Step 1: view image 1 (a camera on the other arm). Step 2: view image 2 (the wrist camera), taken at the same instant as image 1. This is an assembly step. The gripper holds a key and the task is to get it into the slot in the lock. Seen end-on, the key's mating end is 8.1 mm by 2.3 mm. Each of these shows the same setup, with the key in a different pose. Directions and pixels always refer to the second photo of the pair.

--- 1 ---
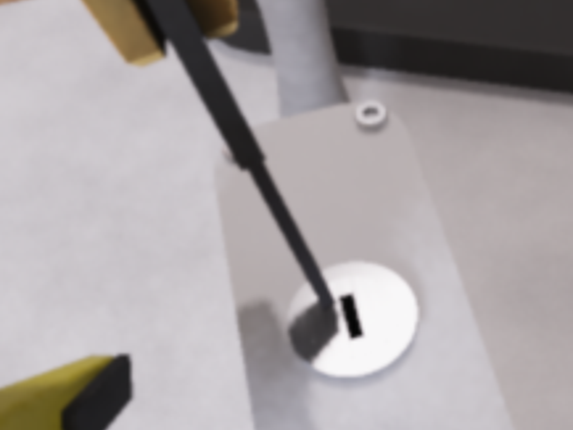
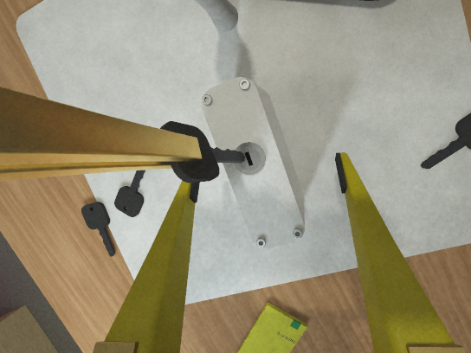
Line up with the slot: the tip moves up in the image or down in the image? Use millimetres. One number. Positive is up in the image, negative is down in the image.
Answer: -1.7
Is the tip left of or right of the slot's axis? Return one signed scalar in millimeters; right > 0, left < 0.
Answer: -3.6
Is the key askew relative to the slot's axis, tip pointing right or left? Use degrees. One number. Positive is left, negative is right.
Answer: -15
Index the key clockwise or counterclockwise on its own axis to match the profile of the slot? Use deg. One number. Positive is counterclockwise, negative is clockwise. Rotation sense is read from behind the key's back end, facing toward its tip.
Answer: -10
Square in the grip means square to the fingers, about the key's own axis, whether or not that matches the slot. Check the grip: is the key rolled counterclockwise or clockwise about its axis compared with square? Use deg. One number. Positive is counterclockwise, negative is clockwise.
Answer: 10

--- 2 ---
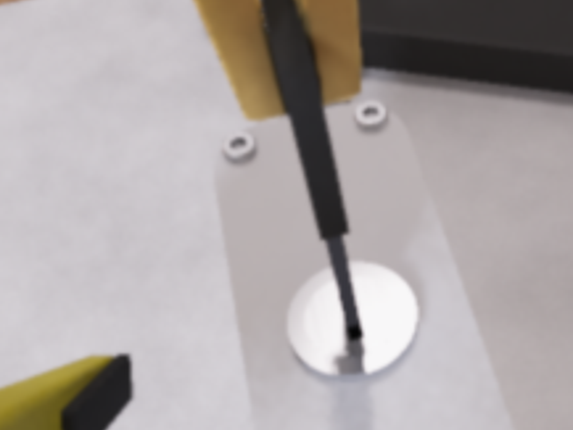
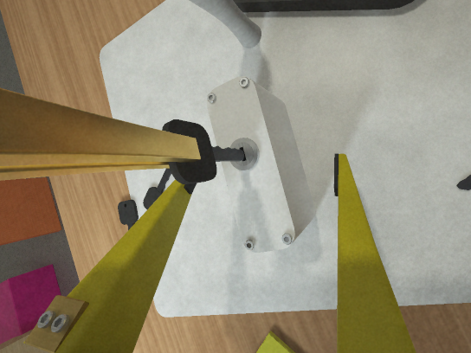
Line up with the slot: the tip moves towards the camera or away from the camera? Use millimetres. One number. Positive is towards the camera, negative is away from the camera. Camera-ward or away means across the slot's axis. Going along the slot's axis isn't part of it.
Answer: 0.0
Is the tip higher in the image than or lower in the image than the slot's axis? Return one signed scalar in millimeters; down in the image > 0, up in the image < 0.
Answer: -0.1
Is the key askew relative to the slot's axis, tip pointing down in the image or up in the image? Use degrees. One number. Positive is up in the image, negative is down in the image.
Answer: 0
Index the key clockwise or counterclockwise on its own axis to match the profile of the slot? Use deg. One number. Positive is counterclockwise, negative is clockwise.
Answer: 0
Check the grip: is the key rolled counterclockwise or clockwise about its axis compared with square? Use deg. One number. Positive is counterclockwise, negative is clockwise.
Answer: -1

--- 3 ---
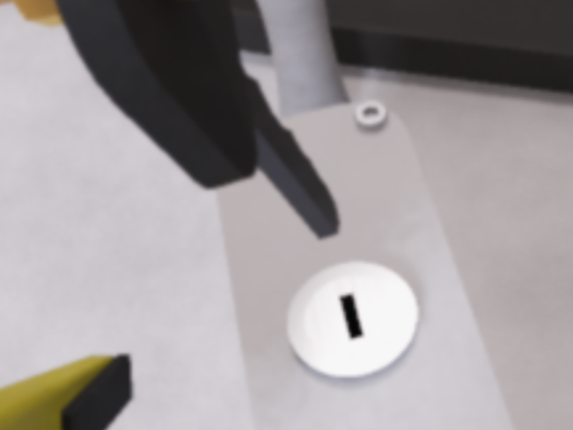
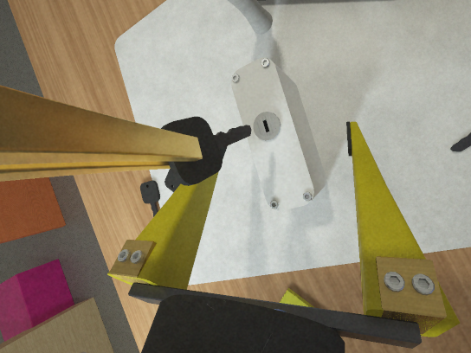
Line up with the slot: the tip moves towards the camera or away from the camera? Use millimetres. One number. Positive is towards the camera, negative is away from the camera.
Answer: -2.0
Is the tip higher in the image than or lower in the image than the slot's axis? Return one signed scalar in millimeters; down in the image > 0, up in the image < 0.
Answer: 3.2
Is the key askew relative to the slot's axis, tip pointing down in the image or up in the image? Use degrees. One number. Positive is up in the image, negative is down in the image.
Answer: 16
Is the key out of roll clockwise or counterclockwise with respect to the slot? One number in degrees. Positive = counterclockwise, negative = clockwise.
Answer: -3
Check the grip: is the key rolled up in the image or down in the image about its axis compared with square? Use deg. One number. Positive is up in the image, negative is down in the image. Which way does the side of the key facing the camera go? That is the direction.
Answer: -2

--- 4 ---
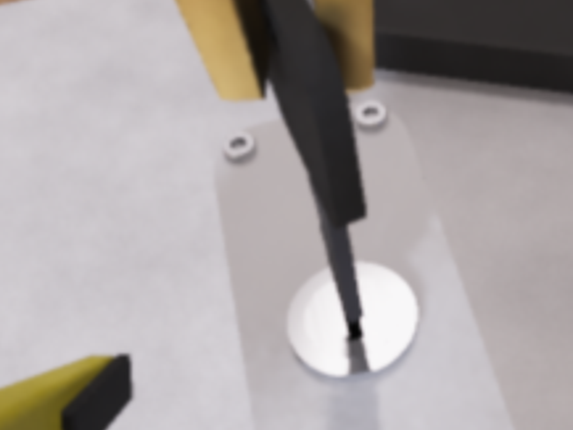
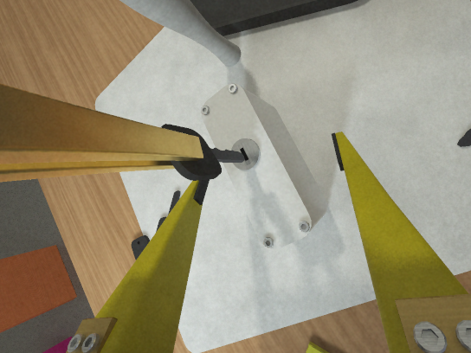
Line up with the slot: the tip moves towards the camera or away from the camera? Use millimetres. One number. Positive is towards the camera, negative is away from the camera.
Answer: -0.9
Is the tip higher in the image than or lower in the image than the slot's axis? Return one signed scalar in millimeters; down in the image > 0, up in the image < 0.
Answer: 1.3
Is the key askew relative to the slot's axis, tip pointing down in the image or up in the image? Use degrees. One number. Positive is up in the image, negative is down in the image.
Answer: 0
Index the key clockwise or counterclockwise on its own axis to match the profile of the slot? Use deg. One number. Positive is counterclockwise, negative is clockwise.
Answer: -8
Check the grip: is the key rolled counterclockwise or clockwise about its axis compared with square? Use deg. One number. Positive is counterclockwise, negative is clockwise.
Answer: 20

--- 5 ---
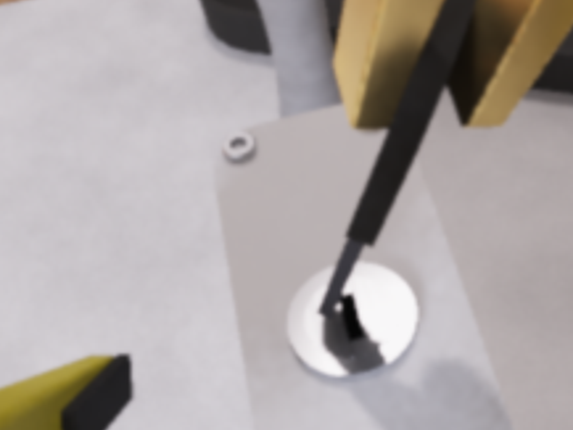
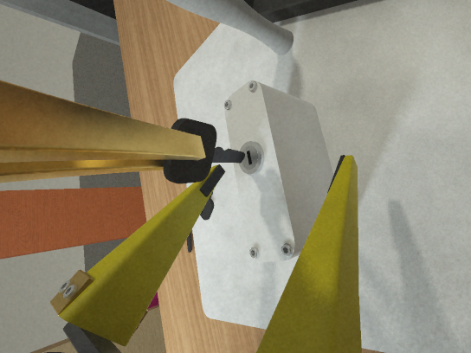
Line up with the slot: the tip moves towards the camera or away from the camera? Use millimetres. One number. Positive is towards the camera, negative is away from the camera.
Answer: 3.4
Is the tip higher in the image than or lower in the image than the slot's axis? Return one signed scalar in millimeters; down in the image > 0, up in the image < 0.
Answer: -0.8
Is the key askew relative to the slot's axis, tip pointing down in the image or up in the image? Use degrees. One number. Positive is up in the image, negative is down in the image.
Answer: 0
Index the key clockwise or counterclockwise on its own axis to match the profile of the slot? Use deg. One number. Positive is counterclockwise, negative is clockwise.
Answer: 30
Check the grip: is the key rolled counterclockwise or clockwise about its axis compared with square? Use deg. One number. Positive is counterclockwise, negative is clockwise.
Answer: -30

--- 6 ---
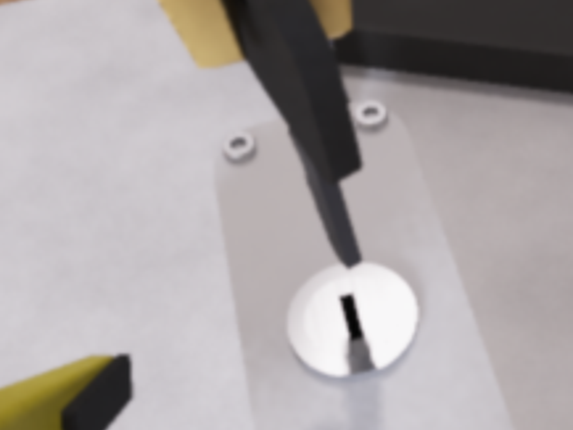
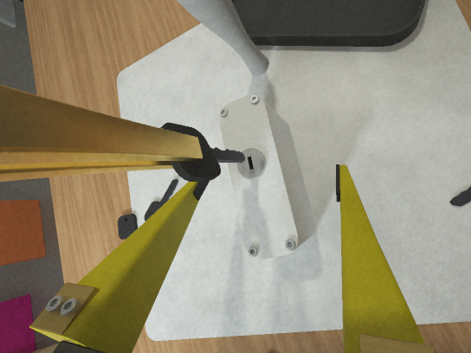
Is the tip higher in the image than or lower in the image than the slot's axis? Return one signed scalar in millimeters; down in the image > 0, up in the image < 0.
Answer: -2.6
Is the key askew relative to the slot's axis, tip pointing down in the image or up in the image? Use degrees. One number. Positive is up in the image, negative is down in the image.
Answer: 7
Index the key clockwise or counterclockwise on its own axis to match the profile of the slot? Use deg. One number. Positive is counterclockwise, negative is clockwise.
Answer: -16
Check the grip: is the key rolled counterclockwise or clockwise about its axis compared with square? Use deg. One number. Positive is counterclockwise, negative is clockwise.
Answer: 16
